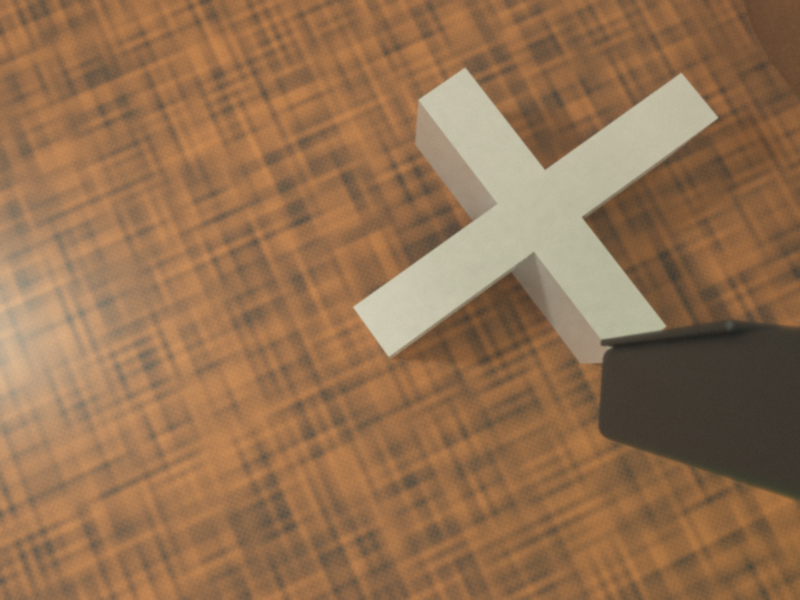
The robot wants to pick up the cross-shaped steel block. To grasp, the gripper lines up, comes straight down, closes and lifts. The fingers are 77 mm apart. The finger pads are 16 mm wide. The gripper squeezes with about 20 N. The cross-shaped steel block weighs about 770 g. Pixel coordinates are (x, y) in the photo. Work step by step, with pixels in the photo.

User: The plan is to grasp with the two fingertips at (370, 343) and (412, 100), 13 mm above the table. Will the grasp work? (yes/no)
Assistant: Way in: a finger hits the cross-shaped steel block at (396, 345).
Answer: no
